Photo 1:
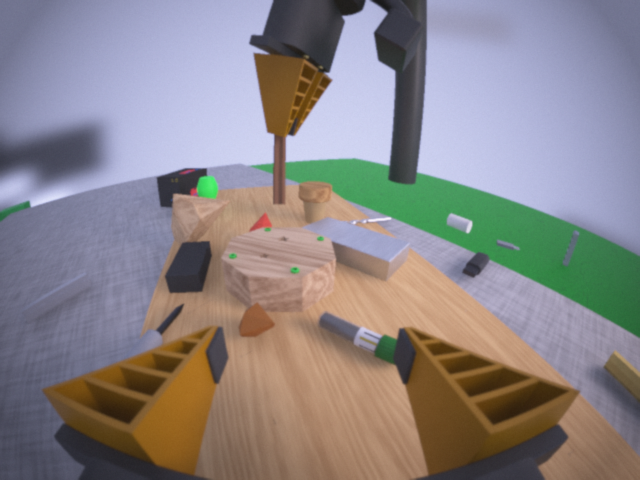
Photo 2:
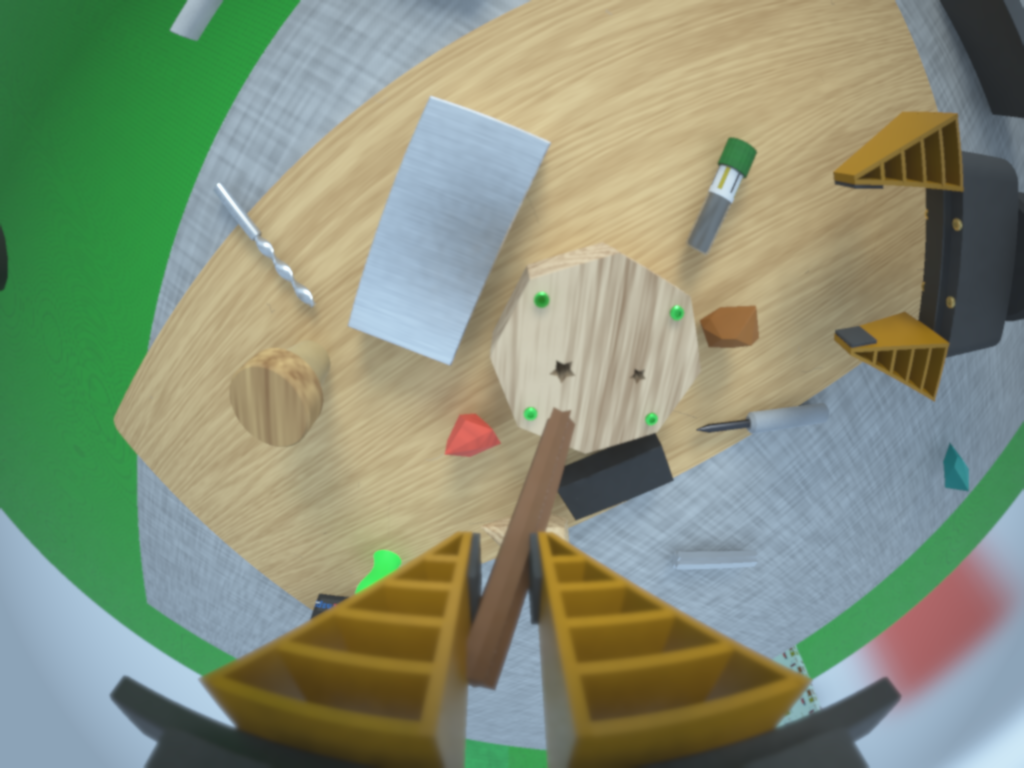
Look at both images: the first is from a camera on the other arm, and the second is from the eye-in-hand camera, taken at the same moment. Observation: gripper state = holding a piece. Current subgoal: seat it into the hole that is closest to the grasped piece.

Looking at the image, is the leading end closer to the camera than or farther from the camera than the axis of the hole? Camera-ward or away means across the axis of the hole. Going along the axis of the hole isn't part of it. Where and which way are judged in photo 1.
farther

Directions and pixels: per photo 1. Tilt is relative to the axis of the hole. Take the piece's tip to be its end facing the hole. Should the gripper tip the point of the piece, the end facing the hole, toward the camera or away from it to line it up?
Away from it

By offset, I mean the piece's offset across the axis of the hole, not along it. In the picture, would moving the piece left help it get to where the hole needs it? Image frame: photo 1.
No

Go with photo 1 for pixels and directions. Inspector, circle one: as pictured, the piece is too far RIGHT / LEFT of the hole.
Left
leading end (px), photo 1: [278, 204]
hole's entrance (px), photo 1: [282, 239]
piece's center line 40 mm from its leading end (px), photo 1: [279, 150]
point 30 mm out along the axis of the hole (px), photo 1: [282, 200]
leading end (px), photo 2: [561, 418]
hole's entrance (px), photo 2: [562, 371]
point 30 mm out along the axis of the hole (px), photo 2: [574, 414]
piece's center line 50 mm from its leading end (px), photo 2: [519, 548]
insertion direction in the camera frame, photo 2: [-0.02, -0.48, 0.88]
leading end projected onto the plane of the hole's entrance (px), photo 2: [553, 380]
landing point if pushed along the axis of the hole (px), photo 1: [279, 236]

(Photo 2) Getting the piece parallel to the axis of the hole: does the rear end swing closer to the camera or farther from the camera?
closer
